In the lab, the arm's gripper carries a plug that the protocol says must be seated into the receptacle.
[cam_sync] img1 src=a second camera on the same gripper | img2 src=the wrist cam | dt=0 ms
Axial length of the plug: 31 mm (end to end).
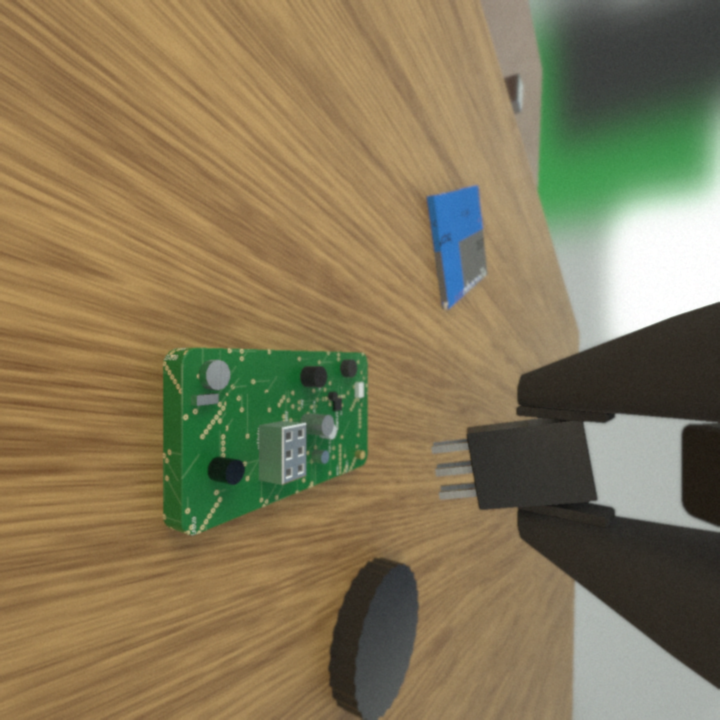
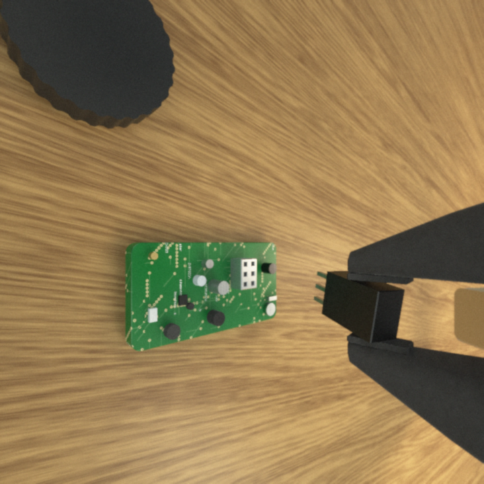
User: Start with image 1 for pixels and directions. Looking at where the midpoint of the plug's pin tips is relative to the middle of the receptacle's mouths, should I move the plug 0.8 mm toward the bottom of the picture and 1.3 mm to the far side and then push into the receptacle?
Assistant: Not yet. Tilt the plug's rear end 14° toward the bottom of the picture and 14° to the near side, pivoting on its leading end. Then make that move, and slide it straight in.
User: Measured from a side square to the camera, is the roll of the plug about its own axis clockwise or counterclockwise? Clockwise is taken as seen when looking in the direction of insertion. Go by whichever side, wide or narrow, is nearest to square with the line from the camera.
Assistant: counterclockwise
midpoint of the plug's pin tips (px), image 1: (436,469)
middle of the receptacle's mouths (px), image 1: (295,452)
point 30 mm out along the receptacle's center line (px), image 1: (389,466)
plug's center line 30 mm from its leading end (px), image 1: (577,455)
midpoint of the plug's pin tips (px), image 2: (322,285)
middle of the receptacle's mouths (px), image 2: (249,273)
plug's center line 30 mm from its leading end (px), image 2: (384,314)
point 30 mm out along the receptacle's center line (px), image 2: (295,279)
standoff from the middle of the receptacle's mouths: 42.6 mm
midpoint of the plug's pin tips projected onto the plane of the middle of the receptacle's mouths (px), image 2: (250,275)
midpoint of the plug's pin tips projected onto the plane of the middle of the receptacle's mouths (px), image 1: (293,449)
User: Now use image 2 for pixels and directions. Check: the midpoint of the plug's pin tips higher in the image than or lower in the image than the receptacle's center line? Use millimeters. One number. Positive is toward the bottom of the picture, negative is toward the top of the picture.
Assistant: 0.9
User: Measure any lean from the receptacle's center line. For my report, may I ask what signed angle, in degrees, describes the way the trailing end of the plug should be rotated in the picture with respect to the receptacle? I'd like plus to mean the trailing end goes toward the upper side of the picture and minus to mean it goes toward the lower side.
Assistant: +12°
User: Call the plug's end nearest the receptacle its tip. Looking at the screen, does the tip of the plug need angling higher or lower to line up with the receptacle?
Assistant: Lower
